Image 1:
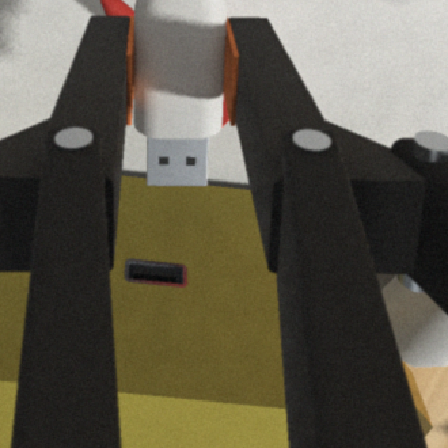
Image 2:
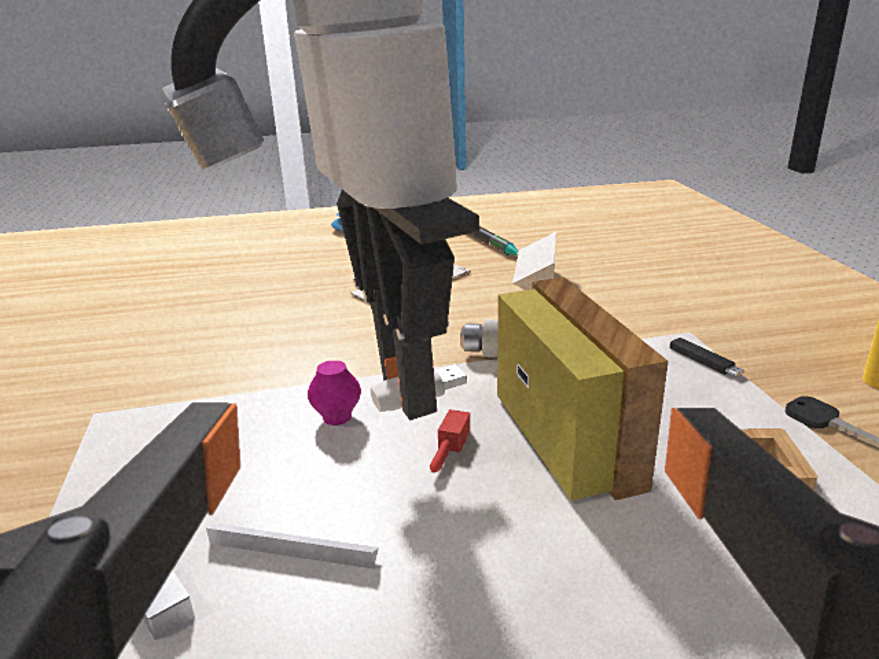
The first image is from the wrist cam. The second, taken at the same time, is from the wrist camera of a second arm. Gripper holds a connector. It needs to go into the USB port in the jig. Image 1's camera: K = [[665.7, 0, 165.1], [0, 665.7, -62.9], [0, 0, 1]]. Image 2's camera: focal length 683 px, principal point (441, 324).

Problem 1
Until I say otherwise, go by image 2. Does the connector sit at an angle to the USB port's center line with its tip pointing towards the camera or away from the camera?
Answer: away
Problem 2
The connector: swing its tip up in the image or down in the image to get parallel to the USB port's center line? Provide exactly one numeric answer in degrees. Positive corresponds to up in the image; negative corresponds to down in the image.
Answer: -6
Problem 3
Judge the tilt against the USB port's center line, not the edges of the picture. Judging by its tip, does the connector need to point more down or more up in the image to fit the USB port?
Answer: down
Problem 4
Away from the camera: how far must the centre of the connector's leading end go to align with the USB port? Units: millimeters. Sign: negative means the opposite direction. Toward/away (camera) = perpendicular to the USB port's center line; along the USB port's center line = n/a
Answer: 3.6
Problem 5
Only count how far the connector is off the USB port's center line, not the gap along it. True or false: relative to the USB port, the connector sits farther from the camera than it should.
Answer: False
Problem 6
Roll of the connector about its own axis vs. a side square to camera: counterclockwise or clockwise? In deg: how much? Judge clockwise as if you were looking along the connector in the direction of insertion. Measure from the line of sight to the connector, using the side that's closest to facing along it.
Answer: clockwise, 33 degrees
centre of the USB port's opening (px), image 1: (156, 273)
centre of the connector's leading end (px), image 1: (176, 179)
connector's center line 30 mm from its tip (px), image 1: (179, 40)
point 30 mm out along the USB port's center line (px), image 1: (174, 161)
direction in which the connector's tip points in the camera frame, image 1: [-0.02, 0.97, 0.26]
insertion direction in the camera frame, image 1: [-0.13, 0.94, 0.31]
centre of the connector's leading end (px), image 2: (461, 373)
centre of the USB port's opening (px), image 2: (523, 375)
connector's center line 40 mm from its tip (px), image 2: (380, 398)
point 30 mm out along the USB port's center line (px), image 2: (463, 386)
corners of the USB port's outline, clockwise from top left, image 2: (518, 365), (528, 377), (527, 386), (518, 373)
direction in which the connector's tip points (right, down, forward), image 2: [0.92, -0.25, 0.32]
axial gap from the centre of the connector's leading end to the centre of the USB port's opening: 30.9 mm
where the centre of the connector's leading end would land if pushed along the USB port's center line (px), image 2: (523, 362)
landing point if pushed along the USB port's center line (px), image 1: (156, 299)
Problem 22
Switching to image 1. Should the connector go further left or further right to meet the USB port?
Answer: left
